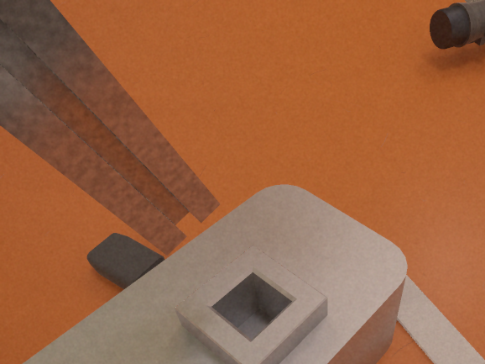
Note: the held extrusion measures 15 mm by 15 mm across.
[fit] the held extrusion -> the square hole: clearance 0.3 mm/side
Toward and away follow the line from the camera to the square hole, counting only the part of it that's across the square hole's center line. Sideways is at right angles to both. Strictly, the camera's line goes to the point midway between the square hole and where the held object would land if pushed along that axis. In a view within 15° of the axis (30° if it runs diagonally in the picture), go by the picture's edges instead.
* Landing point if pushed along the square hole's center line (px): x=206, y=307
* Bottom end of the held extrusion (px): x=173, y=210
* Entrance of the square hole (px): x=251, y=301
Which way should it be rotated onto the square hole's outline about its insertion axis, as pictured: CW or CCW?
CCW
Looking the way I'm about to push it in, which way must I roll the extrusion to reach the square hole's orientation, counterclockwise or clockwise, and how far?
Counterclockwise, 6°.
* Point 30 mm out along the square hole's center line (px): x=236, y=227
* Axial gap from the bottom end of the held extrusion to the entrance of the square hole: 37.2 mm
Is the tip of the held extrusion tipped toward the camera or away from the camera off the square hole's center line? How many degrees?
Away, 10°
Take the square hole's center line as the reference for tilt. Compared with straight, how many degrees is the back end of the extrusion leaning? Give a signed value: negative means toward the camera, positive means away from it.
-10°
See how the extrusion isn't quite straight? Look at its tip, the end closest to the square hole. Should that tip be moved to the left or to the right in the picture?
Left
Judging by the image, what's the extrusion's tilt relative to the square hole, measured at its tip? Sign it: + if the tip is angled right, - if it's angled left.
17°
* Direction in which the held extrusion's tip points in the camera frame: [0.20, 0.40, 0.89]
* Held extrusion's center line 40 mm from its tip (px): x=29, y=70
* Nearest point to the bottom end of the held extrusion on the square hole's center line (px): x=231, y=204
